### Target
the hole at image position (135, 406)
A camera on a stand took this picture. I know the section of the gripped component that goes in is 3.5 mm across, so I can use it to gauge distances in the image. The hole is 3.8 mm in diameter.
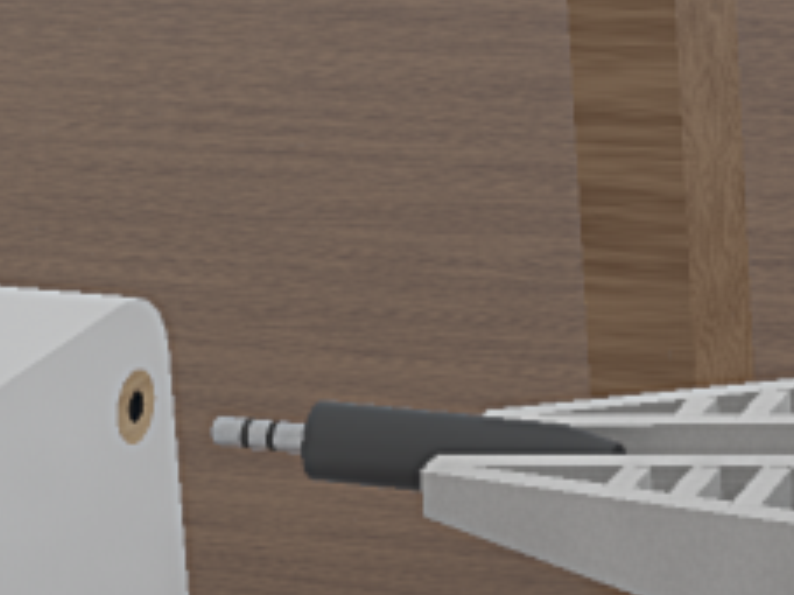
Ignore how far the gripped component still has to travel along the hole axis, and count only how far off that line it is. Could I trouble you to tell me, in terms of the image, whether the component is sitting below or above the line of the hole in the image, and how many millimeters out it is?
Below, 1.8 mm

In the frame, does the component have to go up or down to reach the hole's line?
It has to go up in the frame.

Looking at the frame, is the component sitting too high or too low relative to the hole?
Too low

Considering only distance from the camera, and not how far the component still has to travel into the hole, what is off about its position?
It is too far from the camera

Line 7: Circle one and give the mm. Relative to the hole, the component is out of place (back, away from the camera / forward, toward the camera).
Back, away from the camera, 20.4 mm

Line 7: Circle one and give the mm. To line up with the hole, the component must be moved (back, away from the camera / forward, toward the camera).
Forward, toward the camera, 20.4 mm
